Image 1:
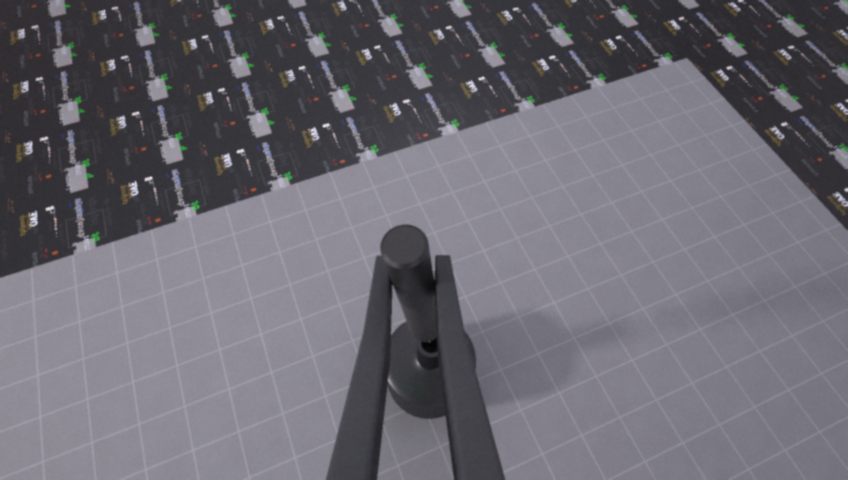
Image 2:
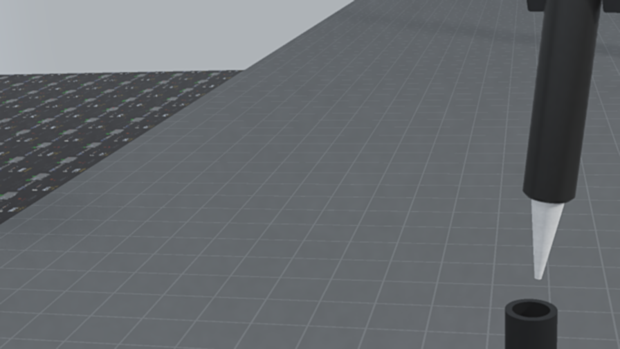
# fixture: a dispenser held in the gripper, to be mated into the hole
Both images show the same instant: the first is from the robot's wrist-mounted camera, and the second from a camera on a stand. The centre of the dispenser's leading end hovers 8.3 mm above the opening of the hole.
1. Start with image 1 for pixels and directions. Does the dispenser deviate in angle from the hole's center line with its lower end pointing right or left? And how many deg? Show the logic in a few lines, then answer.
Lower end at [428, 339]
50 mm back along its center line: [419, 304]
If it were straight, that would be at [432, 295]
The difference has a component of 11.8 px left
At about 2.92 px/mm, that's 11.8 / 2.92 = 4.0 mm
Its top leans asin(4.0 / 50) = 5° that way, so its lower end points right
=> right, 5°
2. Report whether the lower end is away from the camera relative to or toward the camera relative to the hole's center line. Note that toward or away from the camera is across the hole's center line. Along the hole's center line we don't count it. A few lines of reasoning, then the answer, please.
Image 1: lower end at [428, 339], hole at [431, 342]
Image 2: lower end at [537, 278], hole at [531, 309]
Let g be the gap along the axis, d the offset away from image 1's camera, and s the offset to the right in image 1
s ≈ -1.2 mm
In image 1 it looks 1.3 mm out along the axis: 0.29 g + 0.96 d + 0.01 s = 1.3
In image 2 it looks 7.8 mm out along the axis: 0.91 g - 0.37 d + 0.19 s = 7.8
Solving: g = 8.4 mm, d = -1.2 mm
=> toward
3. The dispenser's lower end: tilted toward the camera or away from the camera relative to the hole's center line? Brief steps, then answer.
If it were straight, the dispenser would be seen about 17° from end-on
It's seen about 14° from end-on
Its top leans 17 - 14 = 3° toward the camera, so its lower end points away from the camera
=> away
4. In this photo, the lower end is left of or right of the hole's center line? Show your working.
Lower end at [428, 339], hole at [431, 342]
Gap along the axis ≈ 8.3 mm
Pushed straight in, it lands at [428, 345]
Its miss has a component of 2.6 px left
Scale that way ≈ 2.25 px/mm
Offset = 2.6 / 2.25 = 1.2 mm
=> left
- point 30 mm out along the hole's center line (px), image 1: [433, 320]
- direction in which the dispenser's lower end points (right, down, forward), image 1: [0.07, 0.42, 0.91]
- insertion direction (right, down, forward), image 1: [-0.01, 0.48, 0.88]
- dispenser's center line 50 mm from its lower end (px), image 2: [563, 78]
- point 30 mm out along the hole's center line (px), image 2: [532, 195]
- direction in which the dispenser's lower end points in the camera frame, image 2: [-0.05, 0.96, 0.28]
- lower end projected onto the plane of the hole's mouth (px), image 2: [537, 308]
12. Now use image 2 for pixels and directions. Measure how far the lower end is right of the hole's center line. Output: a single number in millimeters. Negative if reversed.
1.6
